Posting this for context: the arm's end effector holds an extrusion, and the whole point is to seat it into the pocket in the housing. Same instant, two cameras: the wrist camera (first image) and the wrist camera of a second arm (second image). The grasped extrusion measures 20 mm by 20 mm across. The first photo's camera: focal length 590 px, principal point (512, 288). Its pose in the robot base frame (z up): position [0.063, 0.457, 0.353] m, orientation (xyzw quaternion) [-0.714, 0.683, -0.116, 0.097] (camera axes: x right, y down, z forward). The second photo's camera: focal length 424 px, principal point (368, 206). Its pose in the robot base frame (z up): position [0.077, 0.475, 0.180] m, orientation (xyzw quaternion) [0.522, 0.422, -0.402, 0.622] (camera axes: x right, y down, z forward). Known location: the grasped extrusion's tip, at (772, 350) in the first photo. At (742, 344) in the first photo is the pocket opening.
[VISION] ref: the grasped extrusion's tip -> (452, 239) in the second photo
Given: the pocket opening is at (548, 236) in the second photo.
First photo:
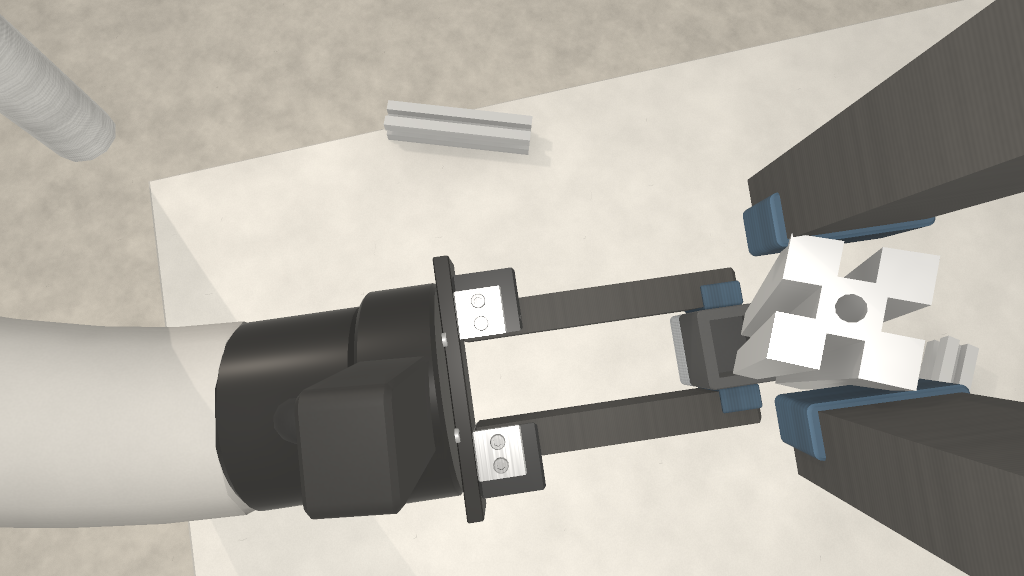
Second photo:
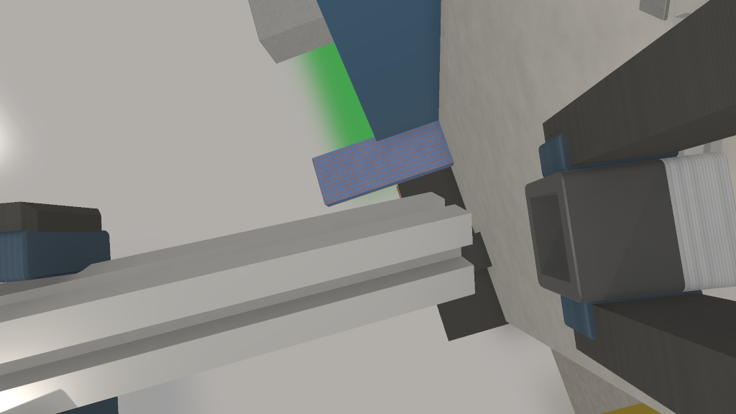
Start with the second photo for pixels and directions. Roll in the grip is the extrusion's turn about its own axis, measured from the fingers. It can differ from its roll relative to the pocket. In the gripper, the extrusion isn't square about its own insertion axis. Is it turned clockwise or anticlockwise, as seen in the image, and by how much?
clockwise, 20°

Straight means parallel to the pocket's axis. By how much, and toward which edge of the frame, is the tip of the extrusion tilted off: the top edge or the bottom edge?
7° toward the top edge

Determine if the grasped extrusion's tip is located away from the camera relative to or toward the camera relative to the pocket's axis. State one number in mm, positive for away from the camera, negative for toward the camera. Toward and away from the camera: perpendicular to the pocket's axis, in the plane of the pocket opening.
-1

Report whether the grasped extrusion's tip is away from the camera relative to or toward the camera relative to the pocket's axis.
Toward

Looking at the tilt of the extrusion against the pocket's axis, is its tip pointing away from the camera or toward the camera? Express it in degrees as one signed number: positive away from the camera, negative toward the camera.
18

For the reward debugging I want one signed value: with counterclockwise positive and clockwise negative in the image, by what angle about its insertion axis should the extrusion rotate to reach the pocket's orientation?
22°
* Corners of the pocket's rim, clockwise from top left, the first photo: (709, 320), (764, 312), (775, 369), (719, 377)
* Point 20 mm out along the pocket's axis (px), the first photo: (768, 344)
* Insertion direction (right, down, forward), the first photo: [-0.03, 0.11, 0.99]
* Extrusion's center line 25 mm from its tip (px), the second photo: (355, 263)
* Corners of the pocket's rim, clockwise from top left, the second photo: (529, 197), (556, 190), (570, 283), (540, 273)
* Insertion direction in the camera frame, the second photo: [0.99, -0.13, -0.08]
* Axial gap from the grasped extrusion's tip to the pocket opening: 23 mm
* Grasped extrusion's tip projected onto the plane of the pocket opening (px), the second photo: (547, 228)
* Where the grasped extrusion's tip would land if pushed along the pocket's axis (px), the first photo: (741, 350)

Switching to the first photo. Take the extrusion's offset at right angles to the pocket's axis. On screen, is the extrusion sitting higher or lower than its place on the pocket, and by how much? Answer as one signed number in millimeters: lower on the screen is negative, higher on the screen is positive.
-2 mm

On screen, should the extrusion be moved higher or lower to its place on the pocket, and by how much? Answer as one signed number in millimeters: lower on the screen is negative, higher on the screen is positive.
+2 mm
